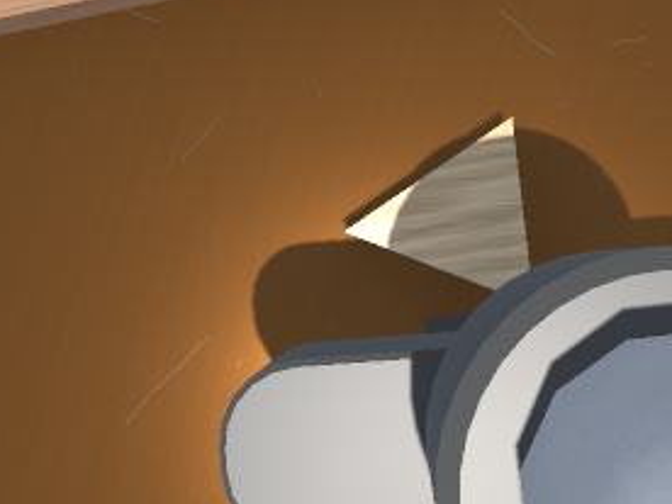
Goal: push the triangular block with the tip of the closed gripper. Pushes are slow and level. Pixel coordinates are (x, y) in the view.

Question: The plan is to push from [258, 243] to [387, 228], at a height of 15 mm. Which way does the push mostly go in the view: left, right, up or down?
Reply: right

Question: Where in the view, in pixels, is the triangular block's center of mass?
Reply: [461, 219]

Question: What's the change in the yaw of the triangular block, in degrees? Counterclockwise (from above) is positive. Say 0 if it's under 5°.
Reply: 0
